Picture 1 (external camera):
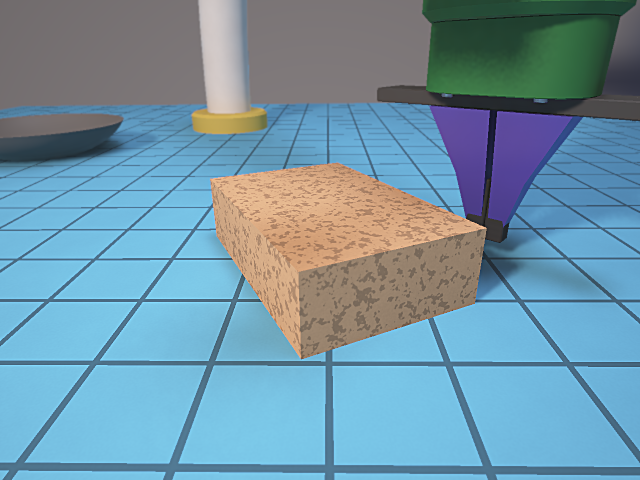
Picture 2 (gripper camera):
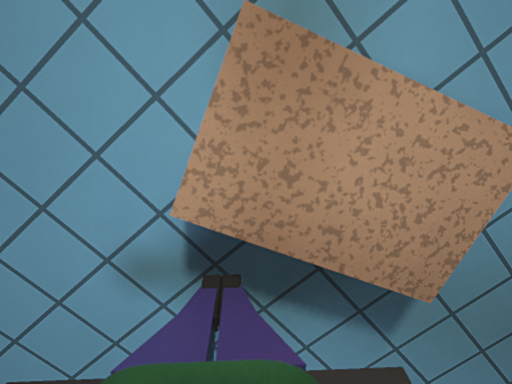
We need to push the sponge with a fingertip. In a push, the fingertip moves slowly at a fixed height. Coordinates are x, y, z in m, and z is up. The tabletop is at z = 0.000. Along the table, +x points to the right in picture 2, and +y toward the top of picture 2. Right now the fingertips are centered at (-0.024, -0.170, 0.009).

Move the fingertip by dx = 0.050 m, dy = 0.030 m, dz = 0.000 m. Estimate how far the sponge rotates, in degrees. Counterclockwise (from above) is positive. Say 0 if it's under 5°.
21

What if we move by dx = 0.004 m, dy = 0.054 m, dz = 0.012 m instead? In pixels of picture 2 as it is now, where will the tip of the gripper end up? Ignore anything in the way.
(227, 172)
